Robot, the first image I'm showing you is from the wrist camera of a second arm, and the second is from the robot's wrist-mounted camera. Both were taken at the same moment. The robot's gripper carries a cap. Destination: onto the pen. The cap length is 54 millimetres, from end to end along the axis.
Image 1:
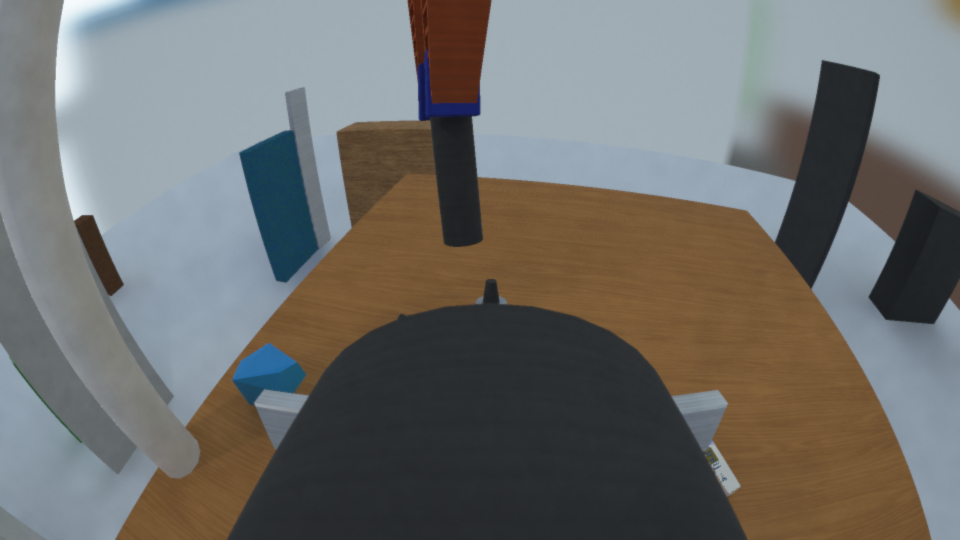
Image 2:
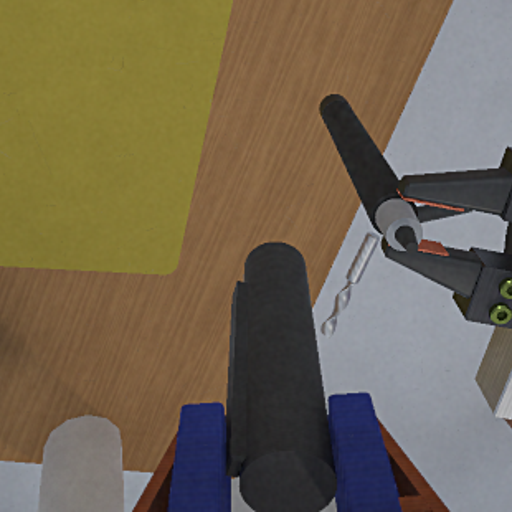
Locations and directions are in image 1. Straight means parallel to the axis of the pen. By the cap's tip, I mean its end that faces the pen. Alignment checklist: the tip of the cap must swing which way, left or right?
left
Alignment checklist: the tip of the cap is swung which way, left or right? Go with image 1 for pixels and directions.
right
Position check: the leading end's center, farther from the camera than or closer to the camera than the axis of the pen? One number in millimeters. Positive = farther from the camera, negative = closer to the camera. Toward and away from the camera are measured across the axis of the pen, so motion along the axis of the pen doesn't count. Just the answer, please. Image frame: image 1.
32.0
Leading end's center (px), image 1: (463, 241)
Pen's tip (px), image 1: (491, 280)
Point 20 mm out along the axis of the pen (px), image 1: (490, 212)
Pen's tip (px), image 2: (412, 248)
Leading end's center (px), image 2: (274, 267)
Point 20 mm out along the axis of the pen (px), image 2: (439, 297)
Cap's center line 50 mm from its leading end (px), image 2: (286, 460)
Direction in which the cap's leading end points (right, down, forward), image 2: [0.01, -0.35, 0.94]
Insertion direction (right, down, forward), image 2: [-0.01, -0.28, 0.96]
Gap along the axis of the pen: 2.8 mm
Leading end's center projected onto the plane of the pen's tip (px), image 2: (274, 261)
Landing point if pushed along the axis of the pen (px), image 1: (463, 248)
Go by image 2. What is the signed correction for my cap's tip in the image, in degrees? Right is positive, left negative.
-2°
